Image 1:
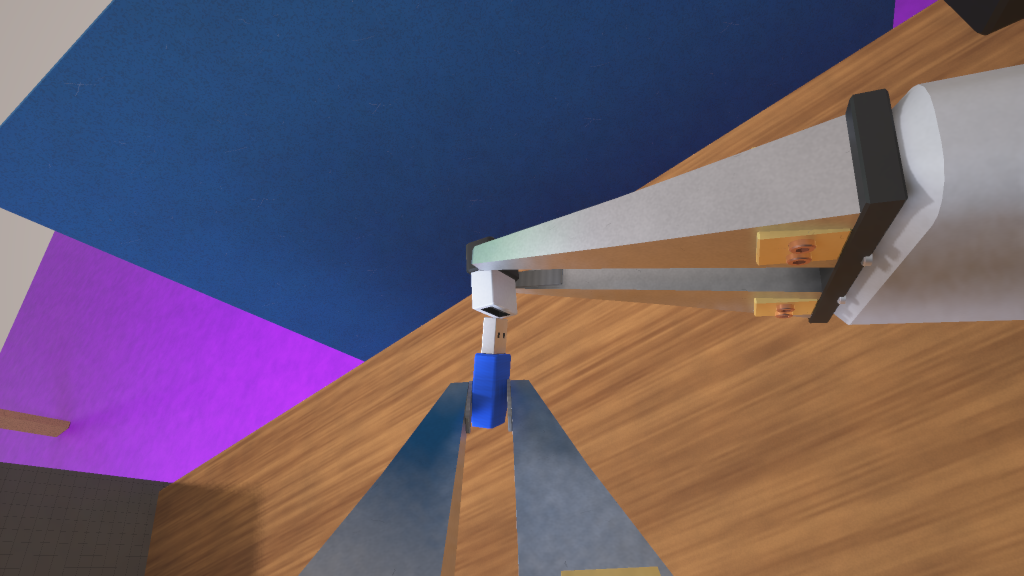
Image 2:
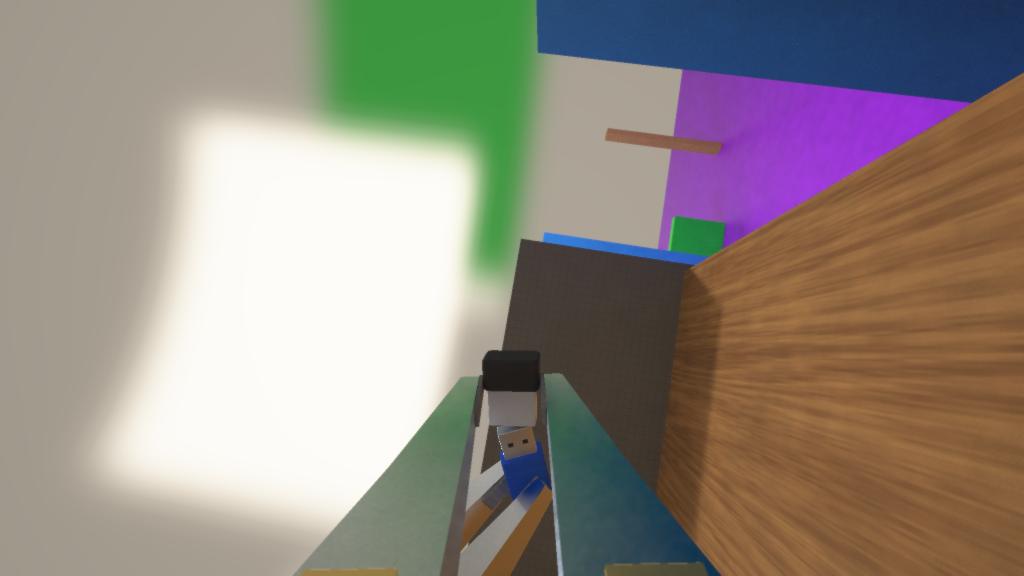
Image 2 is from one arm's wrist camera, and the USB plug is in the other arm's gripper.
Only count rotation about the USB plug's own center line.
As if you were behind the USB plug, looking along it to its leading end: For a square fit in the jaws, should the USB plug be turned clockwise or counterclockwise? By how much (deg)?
19° clockwise
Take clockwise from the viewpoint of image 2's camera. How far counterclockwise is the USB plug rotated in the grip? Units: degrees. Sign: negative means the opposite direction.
-19
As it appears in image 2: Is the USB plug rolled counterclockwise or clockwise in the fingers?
Clockwise
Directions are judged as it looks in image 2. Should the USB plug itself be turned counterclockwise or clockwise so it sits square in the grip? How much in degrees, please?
19° counterclockwise
